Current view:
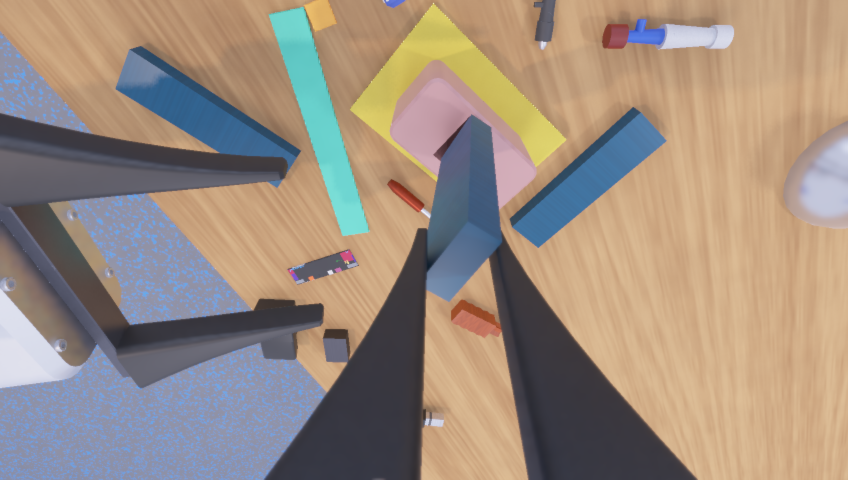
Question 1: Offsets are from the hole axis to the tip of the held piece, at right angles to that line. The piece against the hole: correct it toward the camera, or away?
away
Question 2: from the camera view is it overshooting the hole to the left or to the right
to the right
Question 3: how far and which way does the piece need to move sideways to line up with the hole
4 mm left
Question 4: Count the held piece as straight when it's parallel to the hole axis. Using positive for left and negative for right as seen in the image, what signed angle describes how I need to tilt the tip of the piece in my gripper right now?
5°
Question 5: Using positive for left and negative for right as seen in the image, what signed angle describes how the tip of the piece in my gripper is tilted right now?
-5°
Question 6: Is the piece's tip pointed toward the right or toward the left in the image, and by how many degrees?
Toward the right, 5°
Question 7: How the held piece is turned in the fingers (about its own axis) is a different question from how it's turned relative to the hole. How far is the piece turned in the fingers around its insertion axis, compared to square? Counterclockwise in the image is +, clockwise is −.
-31°
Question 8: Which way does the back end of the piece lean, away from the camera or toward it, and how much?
Toward the camera, 2 degrees.
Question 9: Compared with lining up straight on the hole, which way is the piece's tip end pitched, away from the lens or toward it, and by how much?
Away from the lens, 2°
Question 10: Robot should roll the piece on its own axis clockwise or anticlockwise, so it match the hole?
clockwise
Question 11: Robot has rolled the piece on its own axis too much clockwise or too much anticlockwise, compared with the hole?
anticlockwise
